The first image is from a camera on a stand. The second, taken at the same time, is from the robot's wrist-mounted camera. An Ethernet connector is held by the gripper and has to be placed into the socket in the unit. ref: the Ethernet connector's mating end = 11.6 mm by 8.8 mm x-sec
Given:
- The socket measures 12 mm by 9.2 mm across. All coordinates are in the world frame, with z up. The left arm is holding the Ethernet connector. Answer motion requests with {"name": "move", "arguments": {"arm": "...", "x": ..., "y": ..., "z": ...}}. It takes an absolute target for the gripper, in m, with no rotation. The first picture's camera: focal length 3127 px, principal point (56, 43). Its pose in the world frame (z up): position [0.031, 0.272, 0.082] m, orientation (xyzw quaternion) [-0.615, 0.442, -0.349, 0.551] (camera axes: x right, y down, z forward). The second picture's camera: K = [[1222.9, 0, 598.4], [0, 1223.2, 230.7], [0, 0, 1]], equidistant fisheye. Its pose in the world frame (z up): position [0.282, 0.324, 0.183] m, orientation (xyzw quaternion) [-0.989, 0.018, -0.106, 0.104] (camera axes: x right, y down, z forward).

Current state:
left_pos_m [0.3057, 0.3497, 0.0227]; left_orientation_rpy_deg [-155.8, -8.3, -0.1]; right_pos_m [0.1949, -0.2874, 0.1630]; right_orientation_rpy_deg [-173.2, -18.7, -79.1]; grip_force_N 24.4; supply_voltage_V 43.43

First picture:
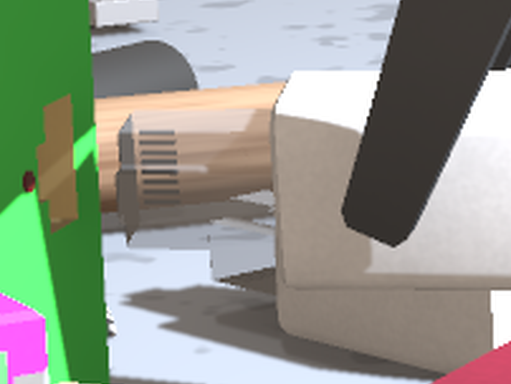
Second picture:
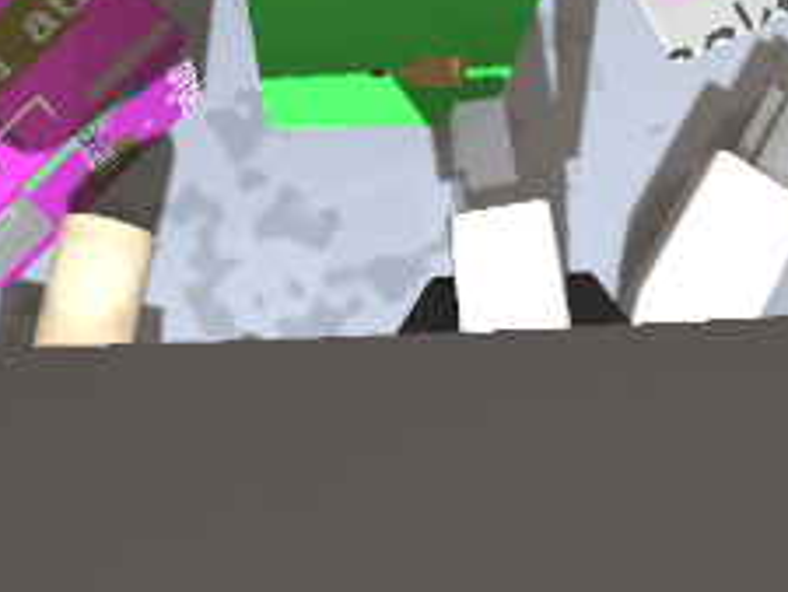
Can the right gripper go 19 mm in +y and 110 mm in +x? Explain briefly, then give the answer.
Now at [0.1949, -0.2874, 0.1630]
Move by [0.1100, 0.0190, 0.0000]
x: 0.1949 + 0.1100 = 0.3049
y: -0.2874 + 0.0190 = -0.2684
z: 0.1630 + 0.0000 = 0.1630
Answer: {"name": "move", "arguments": {"arm": "right", "x": 0.3049, "y": -0.2684, "z": 0.1630}}
